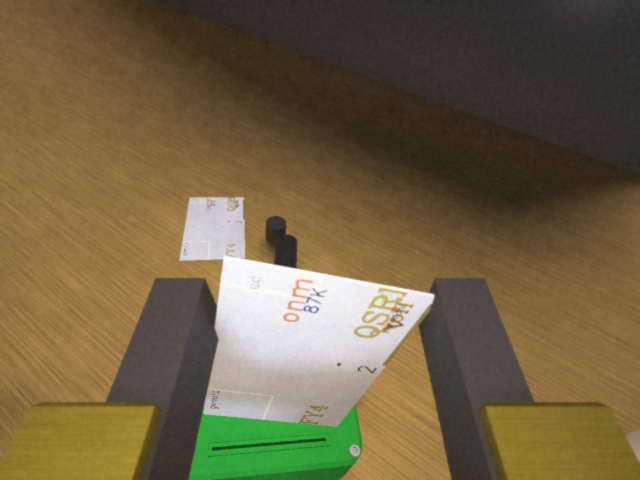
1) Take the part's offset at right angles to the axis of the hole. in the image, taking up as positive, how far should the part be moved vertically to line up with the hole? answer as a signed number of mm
+1.2 mm

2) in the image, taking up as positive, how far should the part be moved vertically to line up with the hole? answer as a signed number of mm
+1.2 mm

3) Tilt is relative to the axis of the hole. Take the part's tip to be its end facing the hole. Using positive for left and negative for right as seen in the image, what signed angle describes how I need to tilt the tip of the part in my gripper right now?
-8°

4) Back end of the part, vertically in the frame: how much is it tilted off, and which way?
4°, up

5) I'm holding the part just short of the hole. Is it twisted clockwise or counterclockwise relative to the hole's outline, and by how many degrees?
Clockwise, 6 degrees.

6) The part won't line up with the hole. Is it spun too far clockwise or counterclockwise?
It's spun 6° too far clockwise.
